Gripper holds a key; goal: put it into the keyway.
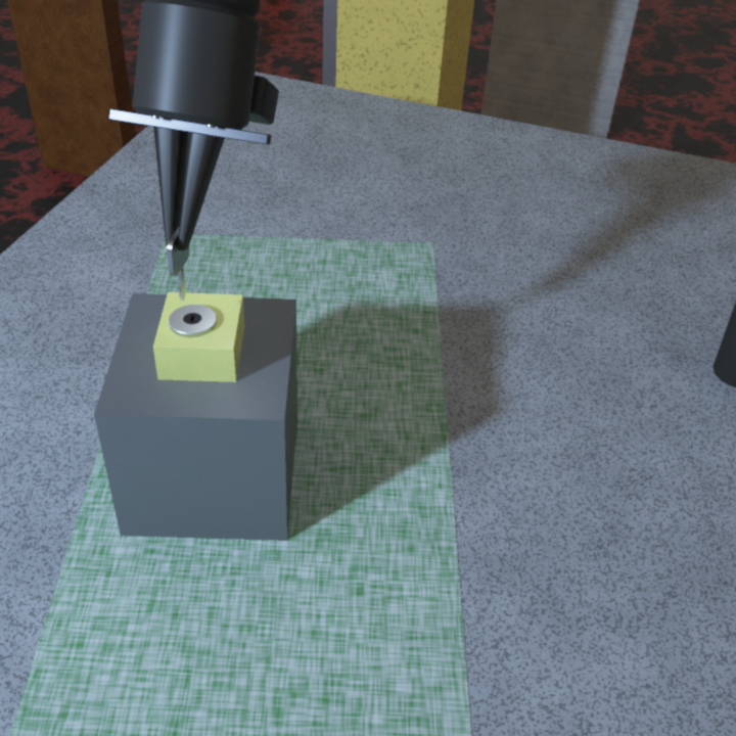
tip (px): (182, 299)
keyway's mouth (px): (192, 318)
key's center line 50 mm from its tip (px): (177, 235)
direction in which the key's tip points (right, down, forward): [-0.07, 0.72, 0.69]
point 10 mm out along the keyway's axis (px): (191, 306)
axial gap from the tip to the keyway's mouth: 2.0 cm
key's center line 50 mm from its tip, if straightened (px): (175, 234)
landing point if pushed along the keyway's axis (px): (185, 323)
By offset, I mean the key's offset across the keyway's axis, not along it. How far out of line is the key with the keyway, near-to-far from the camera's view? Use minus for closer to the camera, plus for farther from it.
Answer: -5 mm
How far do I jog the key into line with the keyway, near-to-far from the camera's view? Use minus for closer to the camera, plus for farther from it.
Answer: +5 mm
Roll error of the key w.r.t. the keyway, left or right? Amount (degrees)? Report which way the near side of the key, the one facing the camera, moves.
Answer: Can't tell exactly from this view: somewhere between 42 deg left and 2 deg left. I'd look again from closer, or from another side.
